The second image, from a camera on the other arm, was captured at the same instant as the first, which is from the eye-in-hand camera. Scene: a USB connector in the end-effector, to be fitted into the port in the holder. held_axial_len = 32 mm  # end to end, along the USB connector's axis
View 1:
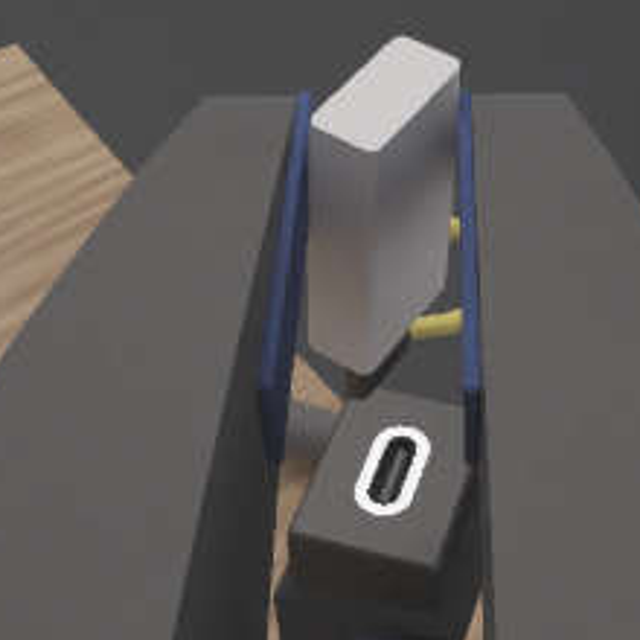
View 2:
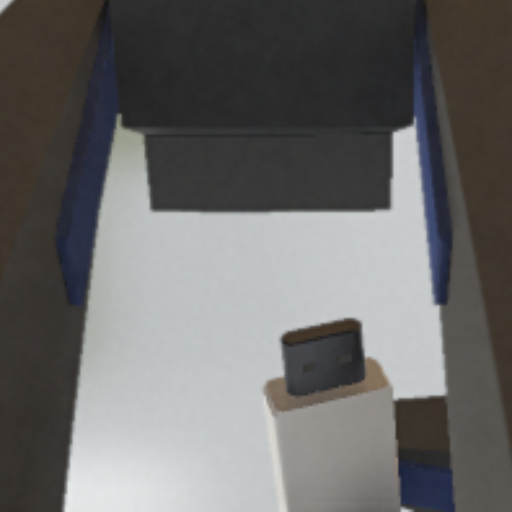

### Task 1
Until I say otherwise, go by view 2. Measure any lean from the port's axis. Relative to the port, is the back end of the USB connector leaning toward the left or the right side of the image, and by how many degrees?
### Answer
Toward the right side, 4 degrees
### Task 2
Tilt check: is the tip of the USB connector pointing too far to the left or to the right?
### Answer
left
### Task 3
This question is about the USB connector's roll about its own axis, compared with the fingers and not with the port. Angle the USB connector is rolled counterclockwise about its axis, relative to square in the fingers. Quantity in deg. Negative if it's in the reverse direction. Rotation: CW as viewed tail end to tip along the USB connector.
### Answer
-31
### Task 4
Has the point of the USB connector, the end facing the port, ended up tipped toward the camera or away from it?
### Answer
Away from it
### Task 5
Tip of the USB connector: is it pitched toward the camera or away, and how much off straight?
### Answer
Away, 4°
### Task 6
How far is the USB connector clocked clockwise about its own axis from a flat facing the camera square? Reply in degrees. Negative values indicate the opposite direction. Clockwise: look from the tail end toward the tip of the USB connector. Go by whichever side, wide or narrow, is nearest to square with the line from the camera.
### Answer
12
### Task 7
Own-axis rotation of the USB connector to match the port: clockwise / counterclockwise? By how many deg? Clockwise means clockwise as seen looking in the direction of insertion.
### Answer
16° counterclockwise
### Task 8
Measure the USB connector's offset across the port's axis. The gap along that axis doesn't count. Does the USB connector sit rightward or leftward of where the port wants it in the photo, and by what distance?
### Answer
Rightward, 4.0 mm
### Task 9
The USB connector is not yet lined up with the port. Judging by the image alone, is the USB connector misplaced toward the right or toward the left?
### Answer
Toward the right
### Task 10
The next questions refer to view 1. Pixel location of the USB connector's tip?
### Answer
x=376, y=368
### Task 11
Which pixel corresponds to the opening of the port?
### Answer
x=392, y=470
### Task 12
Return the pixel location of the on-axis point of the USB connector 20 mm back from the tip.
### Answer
x=382, y=206
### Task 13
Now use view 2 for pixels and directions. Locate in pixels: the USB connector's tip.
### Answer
x=320, y=330
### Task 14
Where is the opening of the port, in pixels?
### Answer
x=273, y=168
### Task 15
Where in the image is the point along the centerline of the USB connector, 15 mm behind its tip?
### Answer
x=332, y=441
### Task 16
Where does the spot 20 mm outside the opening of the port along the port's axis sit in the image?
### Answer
x=280, y=336
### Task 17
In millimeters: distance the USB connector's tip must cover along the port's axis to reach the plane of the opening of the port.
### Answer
19.2 mm
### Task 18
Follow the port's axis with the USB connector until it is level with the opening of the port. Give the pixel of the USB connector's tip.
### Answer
x=317, y=168
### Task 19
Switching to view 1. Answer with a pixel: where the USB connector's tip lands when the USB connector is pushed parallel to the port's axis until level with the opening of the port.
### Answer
x=380, y=500
